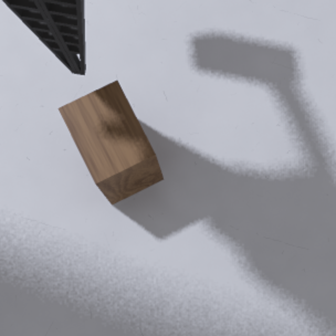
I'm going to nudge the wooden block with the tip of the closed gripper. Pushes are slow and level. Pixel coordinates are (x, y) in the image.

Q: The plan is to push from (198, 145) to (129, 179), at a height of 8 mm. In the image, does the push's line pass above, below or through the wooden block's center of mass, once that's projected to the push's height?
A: Below it

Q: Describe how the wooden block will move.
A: It slides, and turns clockwise by about 45° (seen from above).
